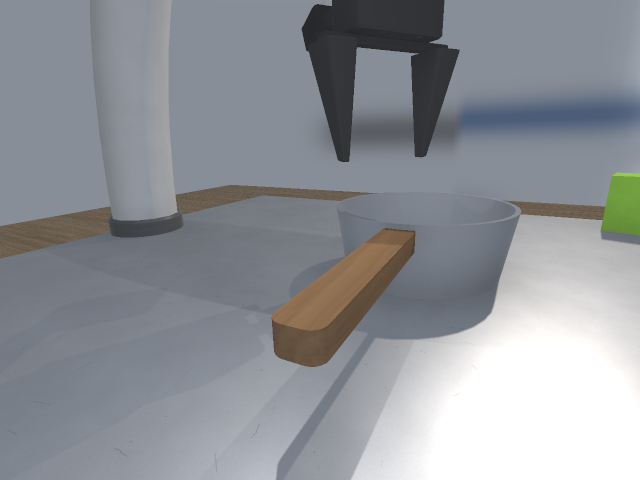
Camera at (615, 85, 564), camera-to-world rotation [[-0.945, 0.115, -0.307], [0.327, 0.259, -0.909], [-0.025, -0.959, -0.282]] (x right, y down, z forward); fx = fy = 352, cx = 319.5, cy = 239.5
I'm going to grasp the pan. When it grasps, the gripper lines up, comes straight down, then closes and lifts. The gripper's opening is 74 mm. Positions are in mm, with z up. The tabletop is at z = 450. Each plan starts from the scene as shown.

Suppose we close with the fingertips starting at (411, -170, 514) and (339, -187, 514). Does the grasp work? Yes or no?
No

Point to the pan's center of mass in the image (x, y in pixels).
(417, 248)

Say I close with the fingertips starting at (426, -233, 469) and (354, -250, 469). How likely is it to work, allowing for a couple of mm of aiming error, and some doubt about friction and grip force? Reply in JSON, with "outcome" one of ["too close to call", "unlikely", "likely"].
{"outcome": "unlikely"}
